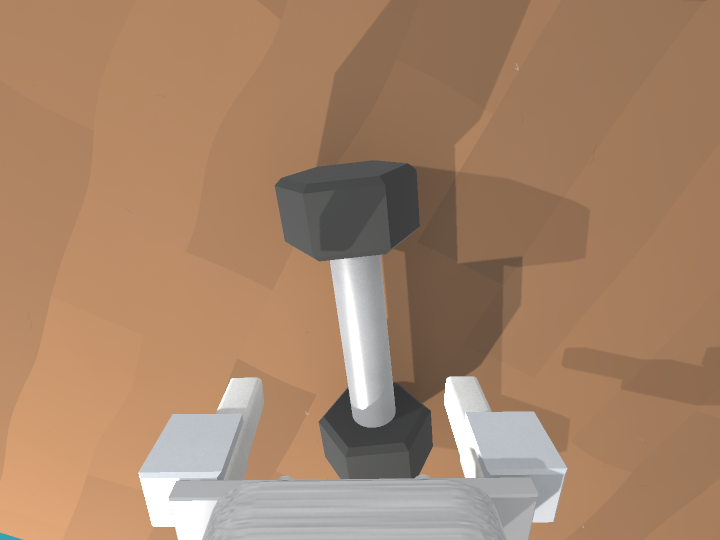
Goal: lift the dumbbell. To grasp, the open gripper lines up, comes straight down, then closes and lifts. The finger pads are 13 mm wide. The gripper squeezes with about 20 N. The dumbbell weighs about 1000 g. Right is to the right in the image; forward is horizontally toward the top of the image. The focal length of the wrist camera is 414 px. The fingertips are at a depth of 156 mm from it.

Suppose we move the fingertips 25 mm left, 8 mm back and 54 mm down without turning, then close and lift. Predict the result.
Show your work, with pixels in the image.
Open fingertips: (237, 336) and (372, 335)
Their height above the table: 29 mm
Way in: a finger hits the dumbbell at (375, 353).
Answer: A finger hits the dumbbell on the way in.
